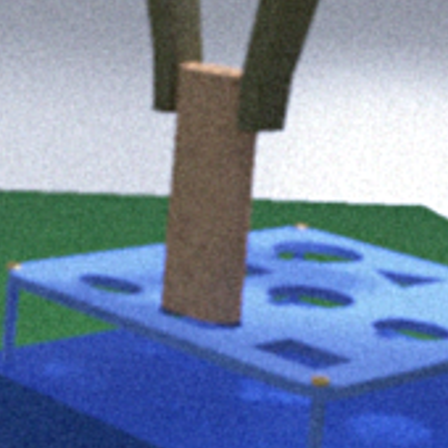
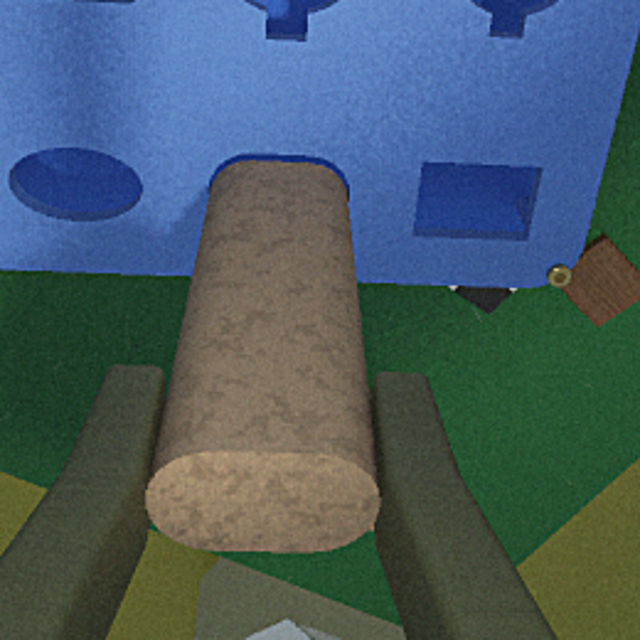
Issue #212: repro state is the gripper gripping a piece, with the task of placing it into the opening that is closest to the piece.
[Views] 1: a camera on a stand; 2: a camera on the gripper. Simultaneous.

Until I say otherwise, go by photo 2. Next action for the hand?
It's lined up and straight, so guide it straight in.
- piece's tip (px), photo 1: [200, 310]
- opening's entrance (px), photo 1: [200, 316]
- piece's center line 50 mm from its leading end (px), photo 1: [211, 182]
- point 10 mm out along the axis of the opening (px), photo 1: [202, 291]
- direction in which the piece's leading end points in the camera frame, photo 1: [-0.08, 0.99, 0.11]
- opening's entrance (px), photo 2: [279, 194]
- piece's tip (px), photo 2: [279, 199]
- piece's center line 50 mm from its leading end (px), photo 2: [272, 322]
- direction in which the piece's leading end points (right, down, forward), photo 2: [-0.03, -0.46, 0.89]
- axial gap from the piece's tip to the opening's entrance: 2.4 mm
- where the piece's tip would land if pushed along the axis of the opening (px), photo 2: [279, 194]
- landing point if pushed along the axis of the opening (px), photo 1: [200, 316]
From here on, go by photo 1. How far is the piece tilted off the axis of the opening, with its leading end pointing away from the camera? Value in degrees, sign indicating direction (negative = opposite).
0
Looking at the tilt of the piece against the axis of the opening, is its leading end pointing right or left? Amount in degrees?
0°
